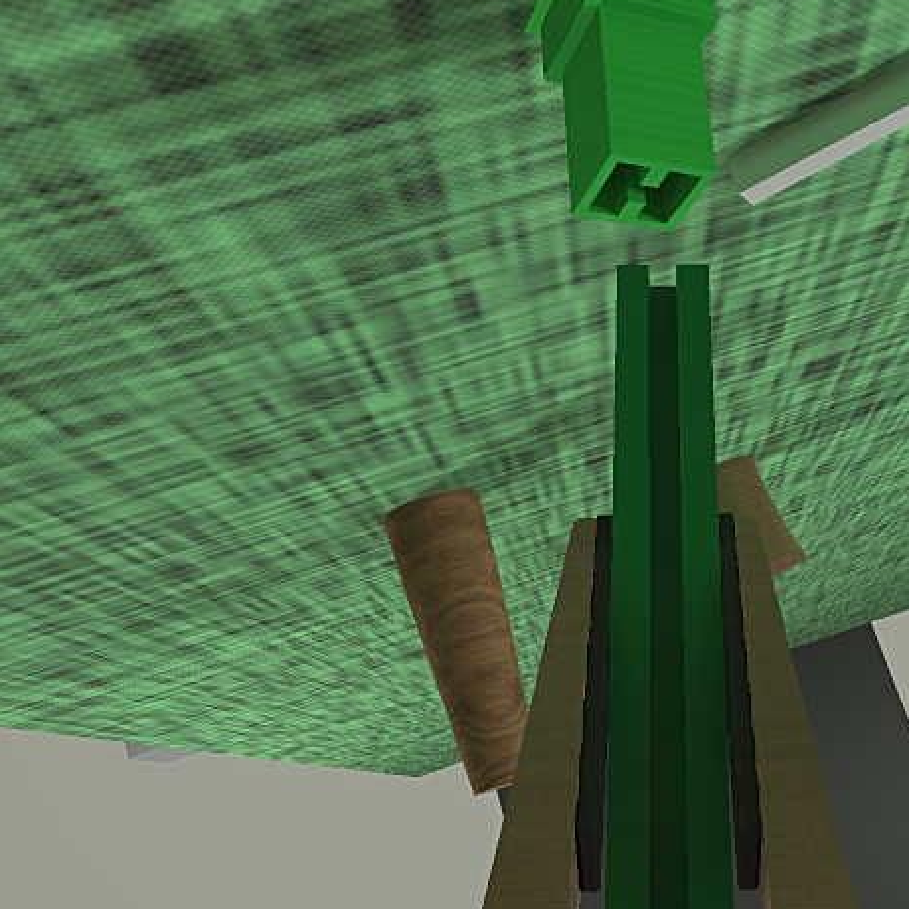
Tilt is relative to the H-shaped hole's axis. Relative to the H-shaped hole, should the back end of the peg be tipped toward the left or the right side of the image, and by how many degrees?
Toward the right side, 4 degrees
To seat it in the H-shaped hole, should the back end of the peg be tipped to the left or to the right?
right
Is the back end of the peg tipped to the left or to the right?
left
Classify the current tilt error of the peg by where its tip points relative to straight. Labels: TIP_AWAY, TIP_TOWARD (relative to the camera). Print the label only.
TIP_AWAY
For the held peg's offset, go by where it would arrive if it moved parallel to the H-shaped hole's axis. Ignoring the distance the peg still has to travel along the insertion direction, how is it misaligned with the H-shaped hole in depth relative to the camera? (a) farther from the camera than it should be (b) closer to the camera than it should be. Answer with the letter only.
b
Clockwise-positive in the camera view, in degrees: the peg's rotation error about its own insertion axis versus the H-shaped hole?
-23°
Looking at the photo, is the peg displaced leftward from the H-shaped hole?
No
